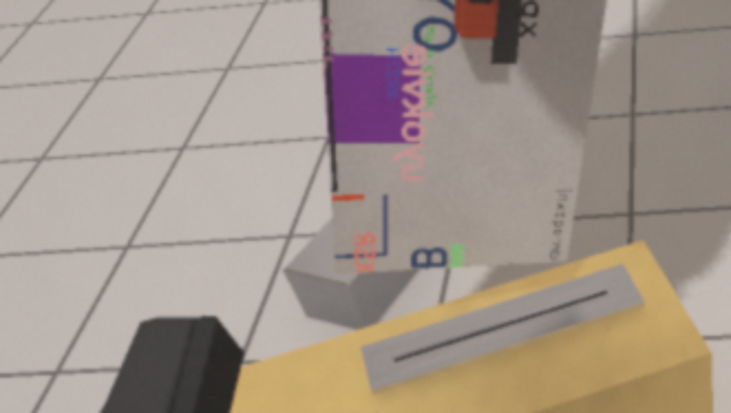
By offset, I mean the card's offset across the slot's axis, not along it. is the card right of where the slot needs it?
no
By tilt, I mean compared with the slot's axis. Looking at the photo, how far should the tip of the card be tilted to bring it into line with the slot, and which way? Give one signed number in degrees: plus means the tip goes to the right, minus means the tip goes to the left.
16.6°
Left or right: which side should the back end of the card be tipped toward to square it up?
Left
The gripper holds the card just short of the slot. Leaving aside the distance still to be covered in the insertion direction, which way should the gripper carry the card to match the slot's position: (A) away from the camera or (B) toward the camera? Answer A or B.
B
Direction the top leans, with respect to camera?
Away from the camera.
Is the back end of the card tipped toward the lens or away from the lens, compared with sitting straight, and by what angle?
Away from the lens, 2.0°
